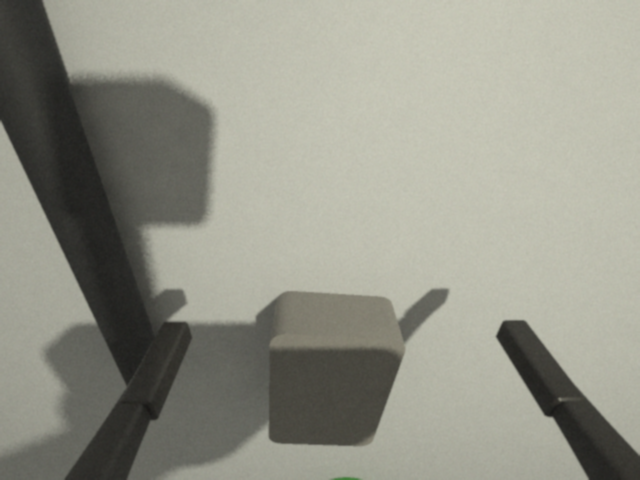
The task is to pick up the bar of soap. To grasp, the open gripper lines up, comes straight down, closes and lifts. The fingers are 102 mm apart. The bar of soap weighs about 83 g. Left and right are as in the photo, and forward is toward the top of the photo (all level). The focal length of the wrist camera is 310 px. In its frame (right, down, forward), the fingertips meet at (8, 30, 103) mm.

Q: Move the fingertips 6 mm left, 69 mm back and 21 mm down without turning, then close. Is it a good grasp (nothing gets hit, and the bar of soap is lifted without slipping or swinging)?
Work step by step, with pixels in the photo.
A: Open fingertips: (224, 391) and (425, 390)
Their height above the table: 11 mm
Way in: clear.
The fingers overlap it by 13 mm from their tips.
Width at the pads: 53 mm
Once gripped, the pads press on it about 5° from head-on.
Weight: about 83 g
Center of mass: (327, 375), 15 mm horizontally from the middle of where it's gripped
The pads can hold that.
Answer: Yes
